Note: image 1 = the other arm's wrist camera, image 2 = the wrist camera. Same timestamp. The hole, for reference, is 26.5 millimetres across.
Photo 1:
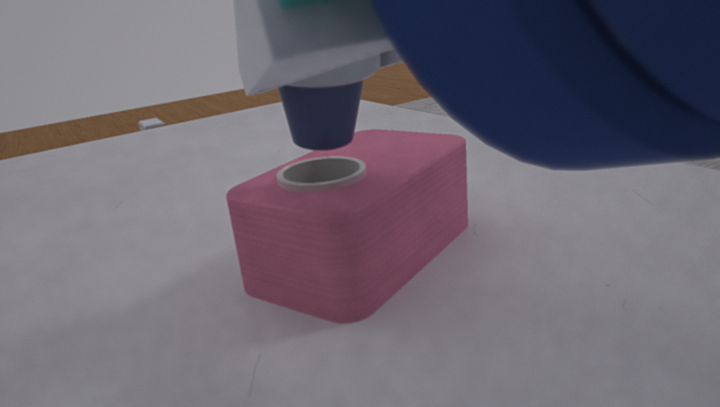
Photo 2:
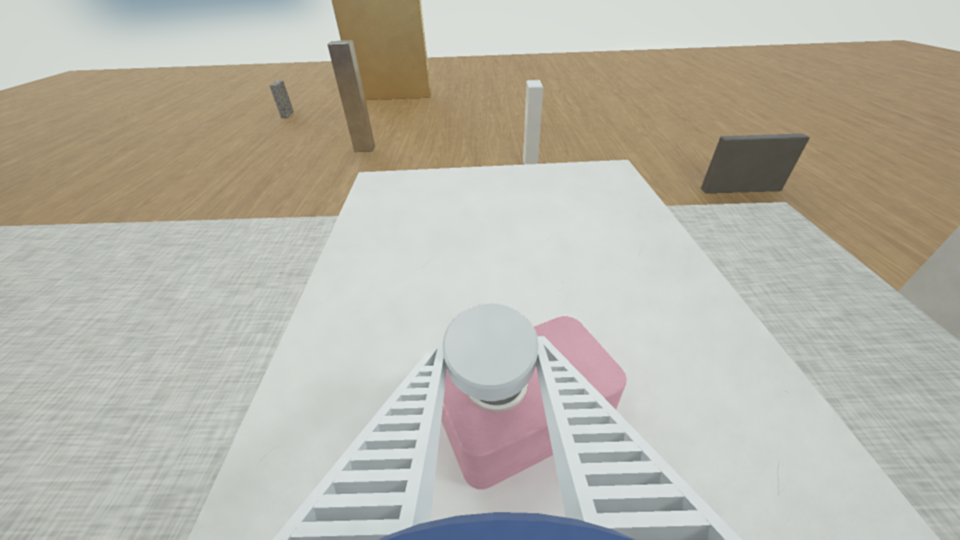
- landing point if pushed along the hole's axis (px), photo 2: [492, 396]
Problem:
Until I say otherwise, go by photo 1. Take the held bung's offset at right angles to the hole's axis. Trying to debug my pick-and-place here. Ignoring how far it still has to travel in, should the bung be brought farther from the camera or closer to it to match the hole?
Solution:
Farther
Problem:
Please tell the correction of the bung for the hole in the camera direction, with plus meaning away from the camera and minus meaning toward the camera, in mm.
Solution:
+9 mm
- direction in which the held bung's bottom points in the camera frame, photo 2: [0.04, 0.63, 0.77]
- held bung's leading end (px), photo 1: [322, 137]
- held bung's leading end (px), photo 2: [491, 380]
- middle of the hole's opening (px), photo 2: [496, 380]
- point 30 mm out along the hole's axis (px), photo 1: [310, 81]
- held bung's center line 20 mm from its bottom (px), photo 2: [490, 359]
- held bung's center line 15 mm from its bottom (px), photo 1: [320, 92]
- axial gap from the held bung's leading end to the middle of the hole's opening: 13 mm
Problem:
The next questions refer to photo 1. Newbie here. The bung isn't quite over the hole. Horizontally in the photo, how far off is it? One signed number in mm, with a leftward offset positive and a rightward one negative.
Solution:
-2 mm
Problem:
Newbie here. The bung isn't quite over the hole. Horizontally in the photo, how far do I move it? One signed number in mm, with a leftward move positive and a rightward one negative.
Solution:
+2 mm
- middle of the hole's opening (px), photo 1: [321, 169]
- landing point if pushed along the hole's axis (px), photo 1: [327, 177]
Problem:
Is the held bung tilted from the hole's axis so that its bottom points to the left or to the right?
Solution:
left
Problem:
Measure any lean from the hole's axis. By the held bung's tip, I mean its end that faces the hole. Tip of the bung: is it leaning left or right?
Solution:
Left.
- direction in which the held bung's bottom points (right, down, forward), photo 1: [0.01, 0.86, 0.52]
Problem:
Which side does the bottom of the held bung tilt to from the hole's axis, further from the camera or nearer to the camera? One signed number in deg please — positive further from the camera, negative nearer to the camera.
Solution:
10
